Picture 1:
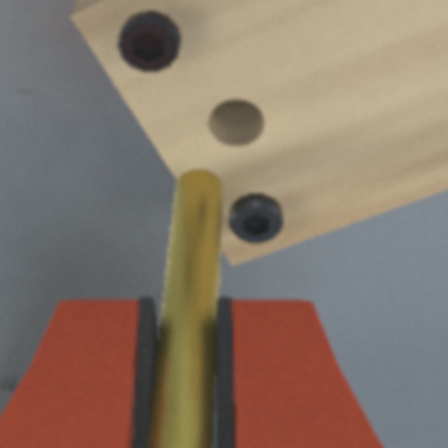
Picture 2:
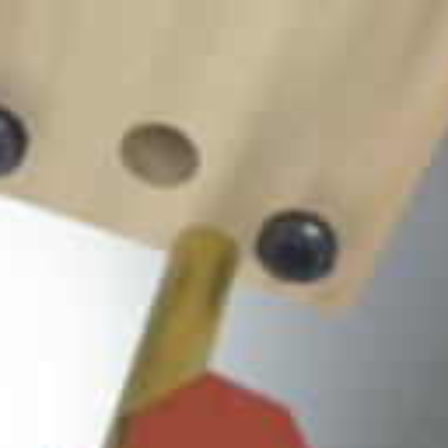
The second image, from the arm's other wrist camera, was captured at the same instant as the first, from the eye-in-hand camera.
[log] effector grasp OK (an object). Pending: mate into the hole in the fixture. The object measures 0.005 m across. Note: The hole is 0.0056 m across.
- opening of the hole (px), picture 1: (236, 123)
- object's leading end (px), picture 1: (199, 188)
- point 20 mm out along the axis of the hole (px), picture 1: (233, 255)
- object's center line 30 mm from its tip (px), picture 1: (182, 418)
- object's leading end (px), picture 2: (206, 251)
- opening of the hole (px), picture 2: (159, 155)
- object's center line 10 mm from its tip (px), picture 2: (175, 348)
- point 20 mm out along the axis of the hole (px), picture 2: (76, 364)
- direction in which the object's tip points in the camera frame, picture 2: [0.23, -0.74, 0.63]
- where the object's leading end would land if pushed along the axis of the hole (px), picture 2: (206, 250)
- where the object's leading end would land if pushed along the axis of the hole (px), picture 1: (199, 187)
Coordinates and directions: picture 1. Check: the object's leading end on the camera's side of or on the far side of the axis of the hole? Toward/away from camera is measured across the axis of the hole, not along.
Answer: far side
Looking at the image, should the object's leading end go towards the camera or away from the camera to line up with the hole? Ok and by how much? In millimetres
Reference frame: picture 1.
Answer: towards, 8.1 mm
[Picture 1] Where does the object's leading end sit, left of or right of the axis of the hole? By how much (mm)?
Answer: left, 3.4 mm
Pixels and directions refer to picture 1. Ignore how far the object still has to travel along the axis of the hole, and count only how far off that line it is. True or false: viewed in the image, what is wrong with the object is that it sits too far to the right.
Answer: False
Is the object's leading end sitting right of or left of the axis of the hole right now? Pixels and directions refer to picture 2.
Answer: right
